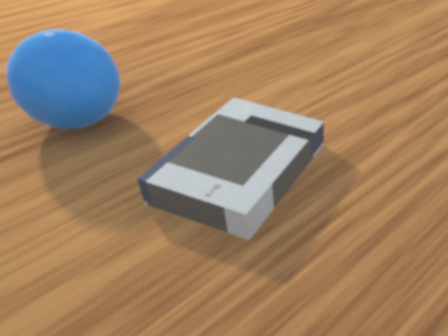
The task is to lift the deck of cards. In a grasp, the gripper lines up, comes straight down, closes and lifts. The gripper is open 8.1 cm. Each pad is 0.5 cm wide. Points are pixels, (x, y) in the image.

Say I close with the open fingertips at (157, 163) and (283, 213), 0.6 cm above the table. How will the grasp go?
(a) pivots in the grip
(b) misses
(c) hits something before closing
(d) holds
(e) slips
d
